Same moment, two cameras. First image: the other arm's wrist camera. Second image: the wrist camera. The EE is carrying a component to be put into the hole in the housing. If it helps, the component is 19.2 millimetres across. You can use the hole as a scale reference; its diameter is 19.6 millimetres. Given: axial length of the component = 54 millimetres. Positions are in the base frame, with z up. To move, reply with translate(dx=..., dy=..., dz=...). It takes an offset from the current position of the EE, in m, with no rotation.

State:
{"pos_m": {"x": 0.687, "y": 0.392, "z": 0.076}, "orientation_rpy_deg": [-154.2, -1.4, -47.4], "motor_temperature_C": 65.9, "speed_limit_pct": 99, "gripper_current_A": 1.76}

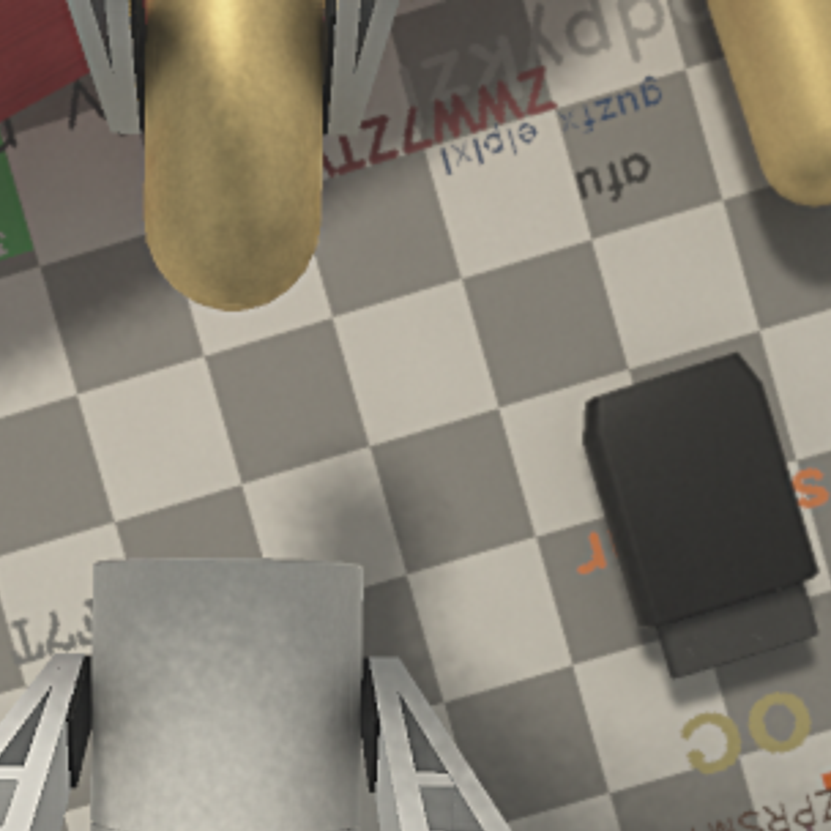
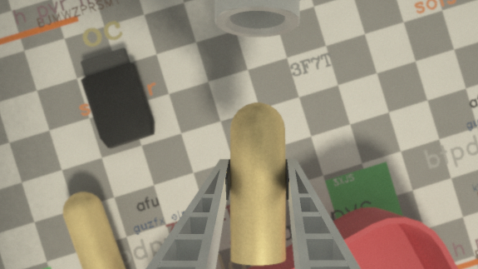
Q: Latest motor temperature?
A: 65.9 C
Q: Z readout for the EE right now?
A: 0.076
